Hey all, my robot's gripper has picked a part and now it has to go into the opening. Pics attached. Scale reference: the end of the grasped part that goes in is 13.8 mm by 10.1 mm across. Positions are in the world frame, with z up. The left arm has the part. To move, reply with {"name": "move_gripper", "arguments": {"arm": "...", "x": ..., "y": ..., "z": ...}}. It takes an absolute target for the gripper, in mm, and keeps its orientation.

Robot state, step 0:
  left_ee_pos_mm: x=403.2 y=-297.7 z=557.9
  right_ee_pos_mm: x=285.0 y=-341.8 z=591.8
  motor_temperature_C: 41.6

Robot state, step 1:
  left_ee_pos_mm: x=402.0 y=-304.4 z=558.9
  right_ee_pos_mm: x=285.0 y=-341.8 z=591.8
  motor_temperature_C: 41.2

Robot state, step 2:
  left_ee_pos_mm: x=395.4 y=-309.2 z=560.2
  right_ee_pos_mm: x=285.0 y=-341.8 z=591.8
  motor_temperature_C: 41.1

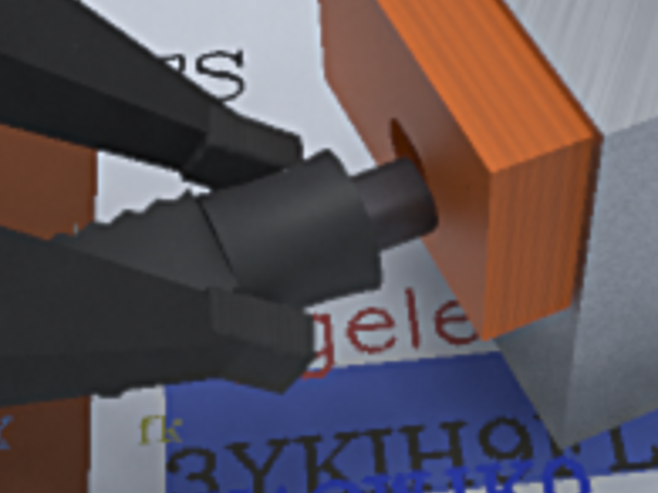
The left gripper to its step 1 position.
{"name": "move_gripper", "arguments": {"arm": "left", "x": 402.0, "y": -304.4, "z": 558.9}}
